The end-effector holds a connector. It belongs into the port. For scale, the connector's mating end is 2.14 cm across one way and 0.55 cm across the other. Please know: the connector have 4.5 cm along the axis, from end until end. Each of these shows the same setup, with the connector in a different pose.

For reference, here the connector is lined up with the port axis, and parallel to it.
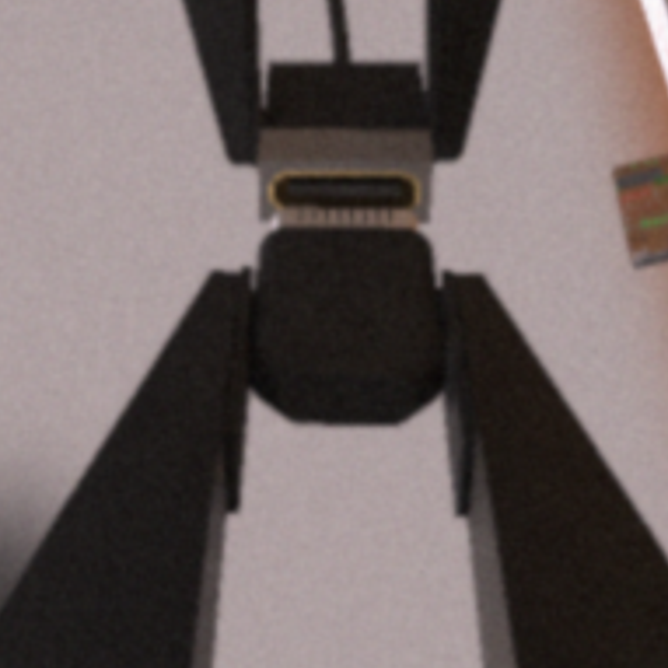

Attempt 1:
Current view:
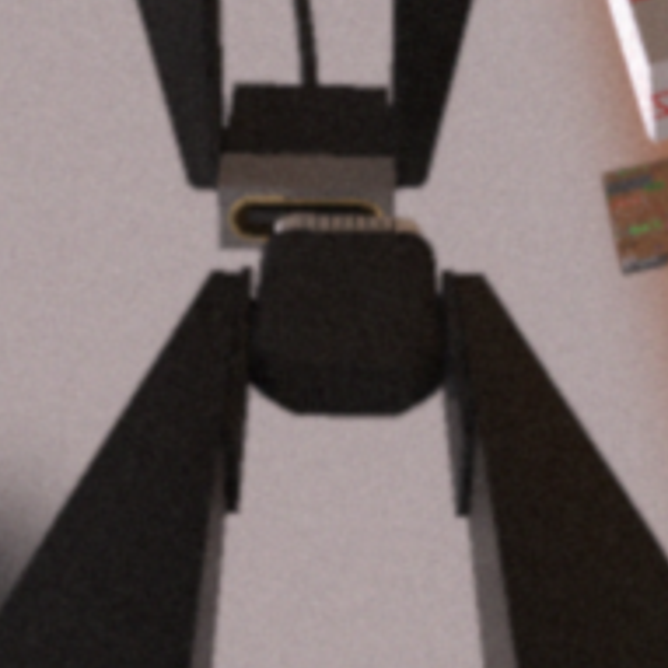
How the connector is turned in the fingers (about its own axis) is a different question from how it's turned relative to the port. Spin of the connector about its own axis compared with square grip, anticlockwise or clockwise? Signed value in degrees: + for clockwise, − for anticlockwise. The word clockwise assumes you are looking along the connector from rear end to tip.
0
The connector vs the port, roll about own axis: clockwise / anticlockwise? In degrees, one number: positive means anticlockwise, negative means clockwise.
1
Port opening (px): (305, 220)
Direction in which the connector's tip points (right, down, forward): [0.04, -0.49, 0.87]

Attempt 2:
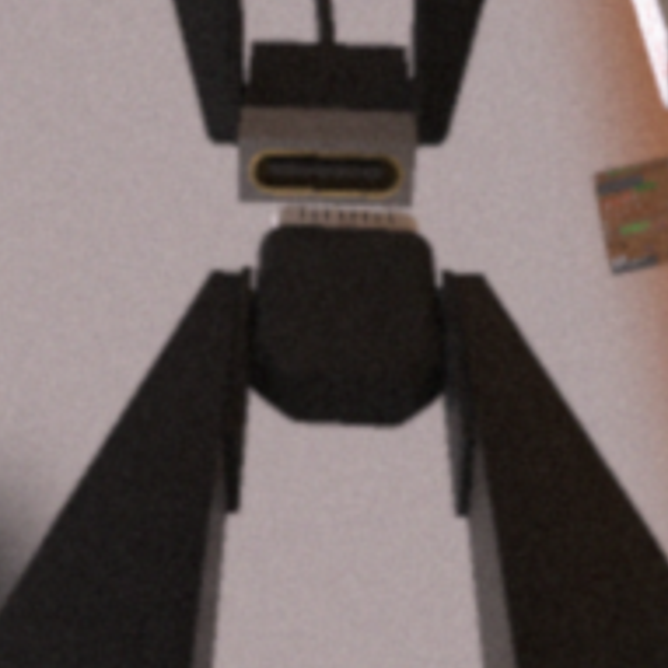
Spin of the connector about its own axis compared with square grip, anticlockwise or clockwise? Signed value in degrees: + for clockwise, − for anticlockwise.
3
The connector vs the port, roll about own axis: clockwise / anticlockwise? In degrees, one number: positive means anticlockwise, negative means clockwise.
-1
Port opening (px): (326, 173)
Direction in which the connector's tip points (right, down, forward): [0.02, -0.54, 0.84]

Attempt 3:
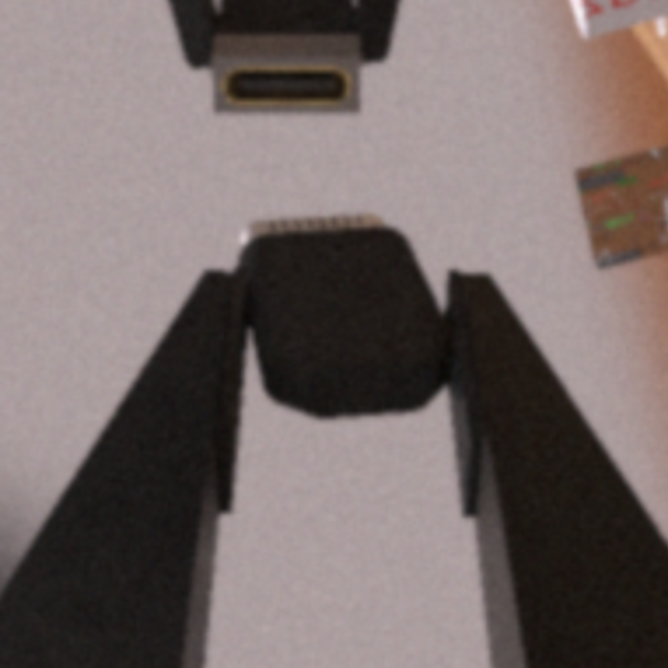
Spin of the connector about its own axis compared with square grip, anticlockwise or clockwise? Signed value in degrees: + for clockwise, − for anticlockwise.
0
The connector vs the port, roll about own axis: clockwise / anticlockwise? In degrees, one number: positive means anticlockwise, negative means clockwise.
0
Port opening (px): (286, 85)
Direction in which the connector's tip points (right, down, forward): [-0.14, -0.48, 0.86]

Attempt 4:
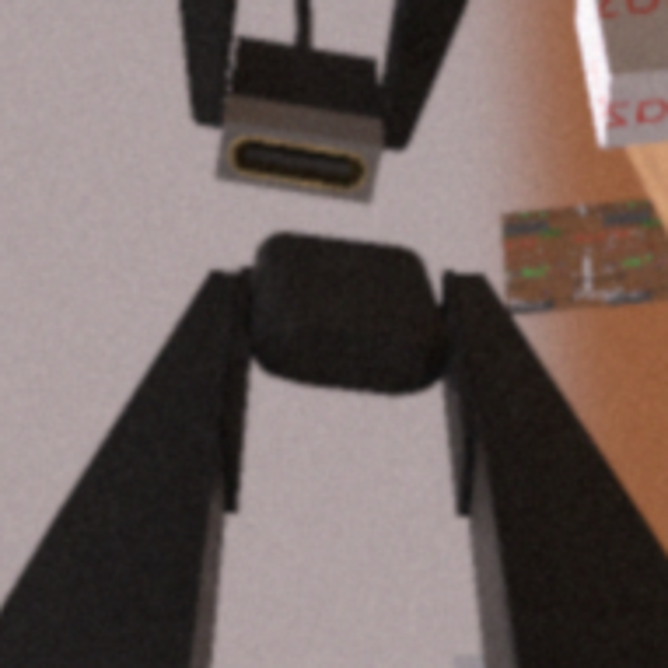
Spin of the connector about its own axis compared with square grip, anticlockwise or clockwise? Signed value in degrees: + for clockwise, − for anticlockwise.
7
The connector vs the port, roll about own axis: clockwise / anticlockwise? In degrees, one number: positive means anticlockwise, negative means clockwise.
2
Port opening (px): (298, 163)
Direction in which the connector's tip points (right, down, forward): [-0.02, -0.34, 0.94]

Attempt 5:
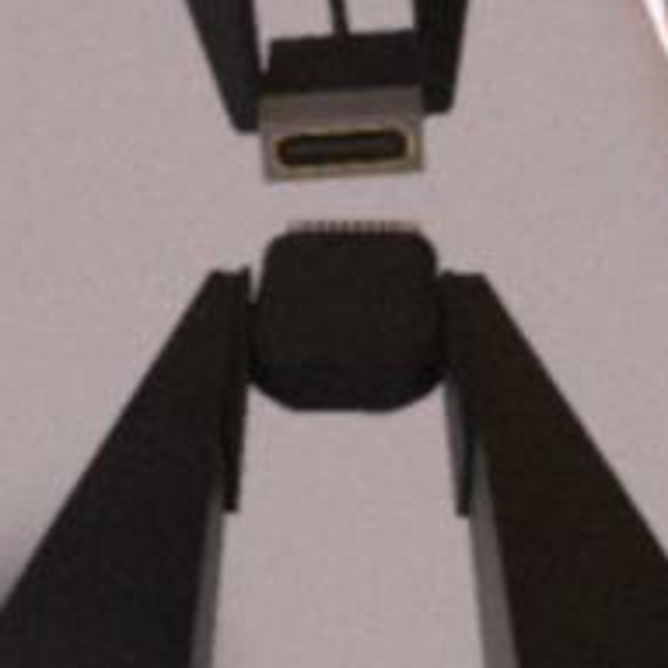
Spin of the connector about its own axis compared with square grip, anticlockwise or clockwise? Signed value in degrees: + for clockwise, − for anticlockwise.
-2
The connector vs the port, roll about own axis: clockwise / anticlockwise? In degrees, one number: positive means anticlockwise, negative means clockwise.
-3
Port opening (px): (342, 148)
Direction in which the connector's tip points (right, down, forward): [0.05, -0.46, 0.89]

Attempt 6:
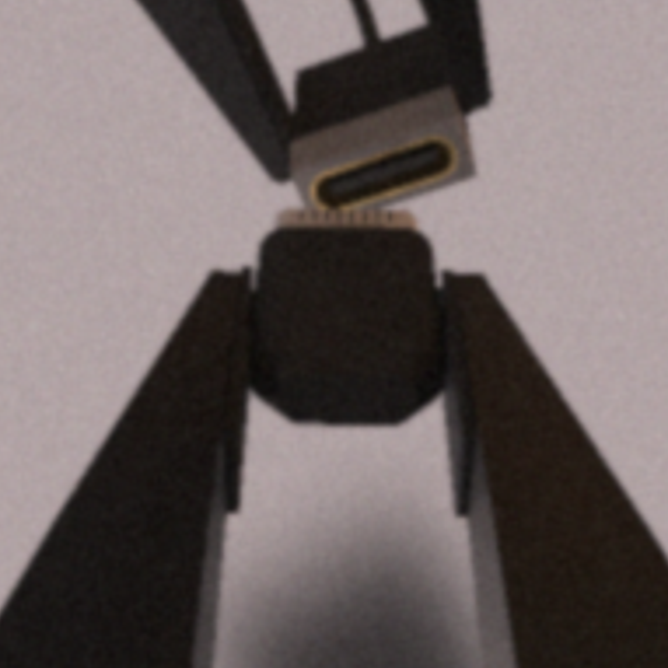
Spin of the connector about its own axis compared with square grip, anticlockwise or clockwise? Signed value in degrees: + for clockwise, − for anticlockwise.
0
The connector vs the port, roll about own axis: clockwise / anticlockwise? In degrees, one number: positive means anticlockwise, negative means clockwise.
-22
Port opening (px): (383, 175)
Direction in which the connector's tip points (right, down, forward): [0.02, -0.54, 0.84]

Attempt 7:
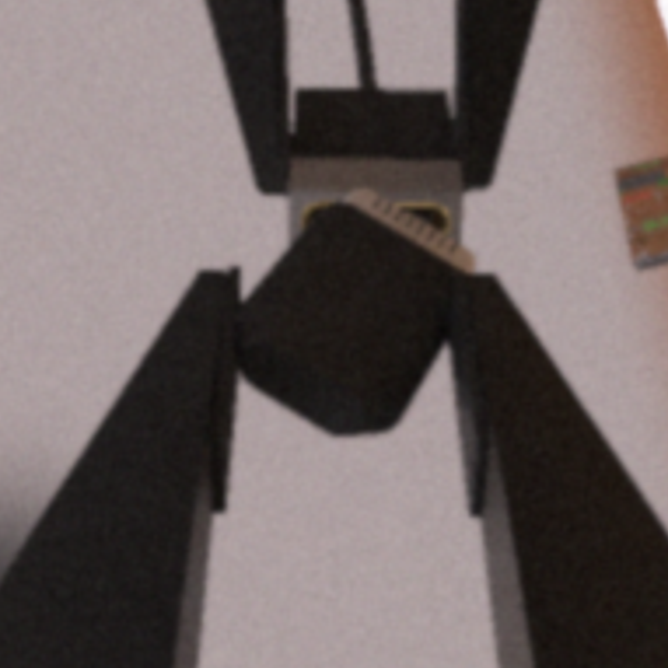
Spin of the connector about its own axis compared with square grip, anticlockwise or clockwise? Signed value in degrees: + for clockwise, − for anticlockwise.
24
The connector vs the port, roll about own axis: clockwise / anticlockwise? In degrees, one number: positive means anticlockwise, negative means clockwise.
-24
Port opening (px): (375, 223)
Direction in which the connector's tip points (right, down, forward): [0.36, -0.48, 0.80]
